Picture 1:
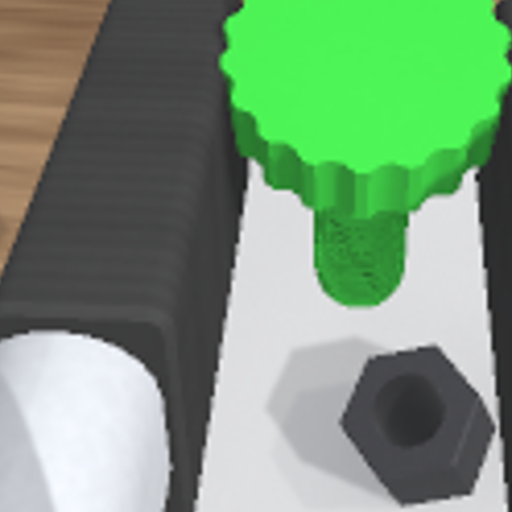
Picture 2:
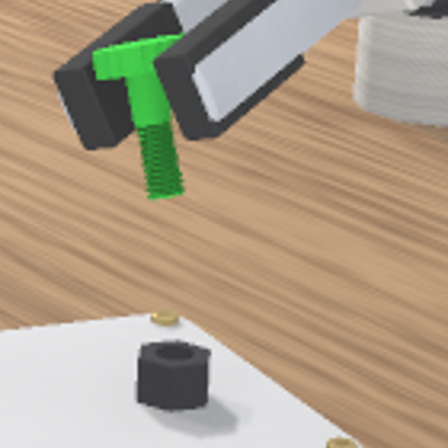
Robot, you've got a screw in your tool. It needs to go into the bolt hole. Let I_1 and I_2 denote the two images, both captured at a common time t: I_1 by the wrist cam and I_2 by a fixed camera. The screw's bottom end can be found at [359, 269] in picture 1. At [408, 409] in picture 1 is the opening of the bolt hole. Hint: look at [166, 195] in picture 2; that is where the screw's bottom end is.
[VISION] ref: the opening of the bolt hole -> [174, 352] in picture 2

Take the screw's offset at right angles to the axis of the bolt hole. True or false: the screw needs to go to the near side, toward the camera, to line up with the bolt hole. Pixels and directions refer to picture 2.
True
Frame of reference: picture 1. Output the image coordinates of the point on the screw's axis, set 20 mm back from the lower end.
[363, 145]
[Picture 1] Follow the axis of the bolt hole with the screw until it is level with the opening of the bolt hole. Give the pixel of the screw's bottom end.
[440, 402]
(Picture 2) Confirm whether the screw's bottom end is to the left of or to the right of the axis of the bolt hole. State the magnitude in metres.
0.0032 m left
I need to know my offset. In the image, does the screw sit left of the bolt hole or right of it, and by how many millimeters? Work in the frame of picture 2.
Left of it, 3.2 mm
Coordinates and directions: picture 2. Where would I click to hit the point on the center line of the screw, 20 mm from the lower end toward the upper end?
[149, 99]
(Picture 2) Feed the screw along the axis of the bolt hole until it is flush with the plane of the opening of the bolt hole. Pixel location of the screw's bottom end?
[159, 348]
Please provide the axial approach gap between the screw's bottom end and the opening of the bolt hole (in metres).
0.0333
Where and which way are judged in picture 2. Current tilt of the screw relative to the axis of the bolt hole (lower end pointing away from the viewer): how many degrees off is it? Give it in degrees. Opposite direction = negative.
-11
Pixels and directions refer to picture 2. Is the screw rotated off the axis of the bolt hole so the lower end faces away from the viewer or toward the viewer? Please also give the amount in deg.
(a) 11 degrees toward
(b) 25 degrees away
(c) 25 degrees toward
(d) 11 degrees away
a
